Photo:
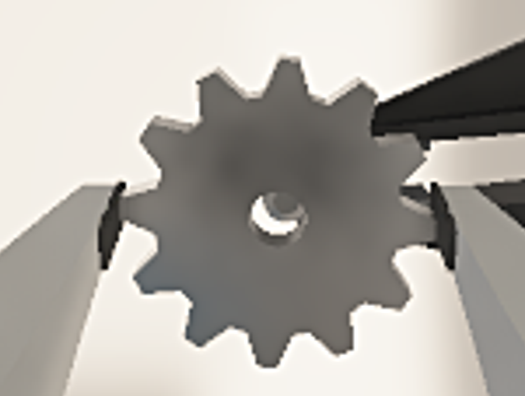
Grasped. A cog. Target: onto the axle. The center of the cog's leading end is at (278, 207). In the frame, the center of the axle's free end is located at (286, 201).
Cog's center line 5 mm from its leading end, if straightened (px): (279, 214)

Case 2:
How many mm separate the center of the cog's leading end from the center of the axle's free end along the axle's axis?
Unclear when looking along the axis: probably 0 to 10 mm. A look from the side would settle it.

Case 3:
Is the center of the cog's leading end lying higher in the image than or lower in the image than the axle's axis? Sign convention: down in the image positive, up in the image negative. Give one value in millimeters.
0.6
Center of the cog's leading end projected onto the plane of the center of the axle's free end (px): (277, 205)

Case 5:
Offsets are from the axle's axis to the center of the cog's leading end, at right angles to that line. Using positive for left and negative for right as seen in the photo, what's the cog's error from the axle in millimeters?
+1.5 mm

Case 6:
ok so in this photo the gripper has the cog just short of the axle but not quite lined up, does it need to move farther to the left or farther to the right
farther to the right
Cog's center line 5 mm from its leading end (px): (278, 215)
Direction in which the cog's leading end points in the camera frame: [-0.01, -0.23, 0.97]
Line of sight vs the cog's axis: 14°
